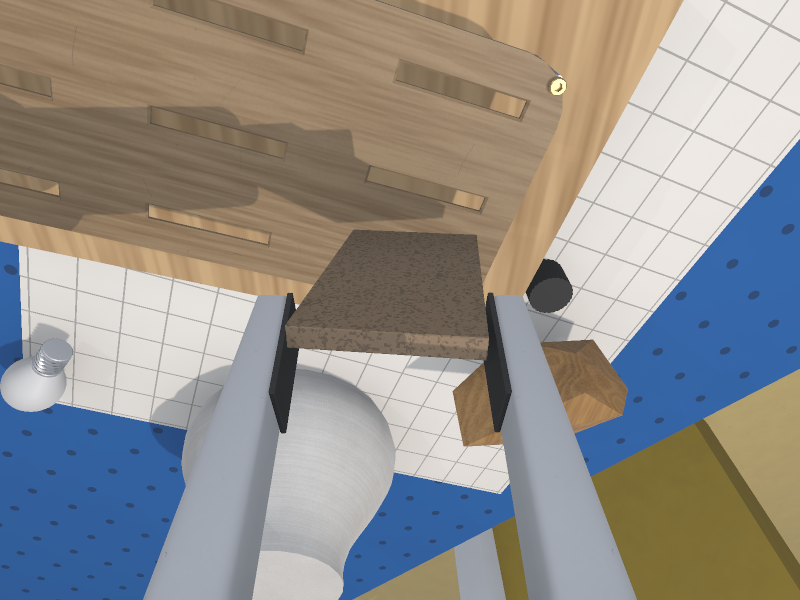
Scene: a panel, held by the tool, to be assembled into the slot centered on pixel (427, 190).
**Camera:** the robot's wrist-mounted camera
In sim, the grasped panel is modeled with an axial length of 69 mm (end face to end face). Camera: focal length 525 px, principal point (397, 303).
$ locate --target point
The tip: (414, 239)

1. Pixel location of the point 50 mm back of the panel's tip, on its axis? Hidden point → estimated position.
(396, 303)
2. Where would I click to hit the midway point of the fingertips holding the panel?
(390, 314)
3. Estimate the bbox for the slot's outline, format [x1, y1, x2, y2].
[366, 167, 485, 212]
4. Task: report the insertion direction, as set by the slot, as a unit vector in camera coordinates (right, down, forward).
[-0.04, -0.60, 0.80]
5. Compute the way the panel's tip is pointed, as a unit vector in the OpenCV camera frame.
[0.11, -0.39, 0.92]
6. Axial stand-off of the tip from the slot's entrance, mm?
13 mm
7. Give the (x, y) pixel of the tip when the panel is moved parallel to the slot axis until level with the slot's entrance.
(411, 219)
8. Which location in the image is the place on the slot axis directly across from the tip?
(430, 209)
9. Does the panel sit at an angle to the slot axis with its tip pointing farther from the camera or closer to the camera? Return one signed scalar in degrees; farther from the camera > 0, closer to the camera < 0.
15
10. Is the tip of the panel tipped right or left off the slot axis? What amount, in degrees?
Right, 6°
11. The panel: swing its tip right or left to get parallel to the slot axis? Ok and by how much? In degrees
Left, 6°
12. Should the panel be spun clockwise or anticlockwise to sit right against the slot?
clockwise
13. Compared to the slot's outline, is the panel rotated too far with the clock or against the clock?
against
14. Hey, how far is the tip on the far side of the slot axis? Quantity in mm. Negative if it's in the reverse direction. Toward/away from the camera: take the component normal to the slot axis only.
9
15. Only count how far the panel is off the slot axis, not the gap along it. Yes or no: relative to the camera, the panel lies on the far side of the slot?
Yes
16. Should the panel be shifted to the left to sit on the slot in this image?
No
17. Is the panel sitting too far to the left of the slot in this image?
Yes
